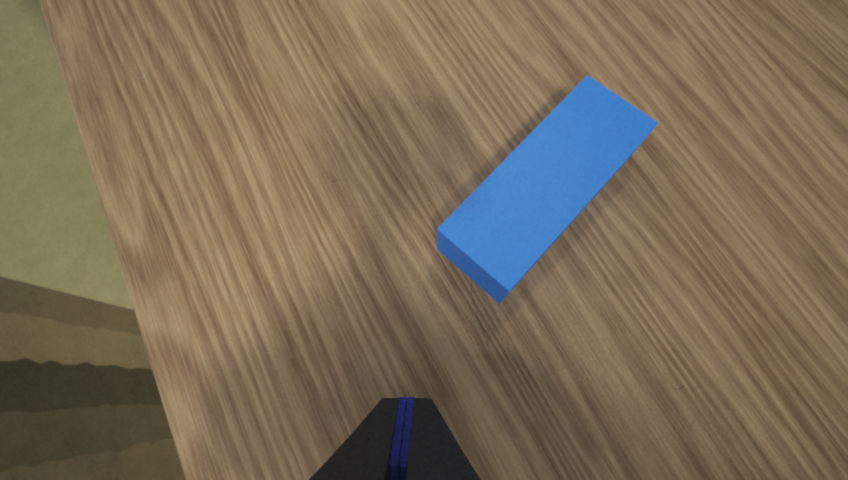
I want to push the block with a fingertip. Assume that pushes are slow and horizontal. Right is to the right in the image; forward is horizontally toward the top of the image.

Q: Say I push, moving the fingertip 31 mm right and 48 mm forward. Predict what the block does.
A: It slides along with almost no turn.

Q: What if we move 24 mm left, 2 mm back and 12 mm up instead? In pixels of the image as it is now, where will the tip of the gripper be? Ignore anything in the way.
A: [321, 421]
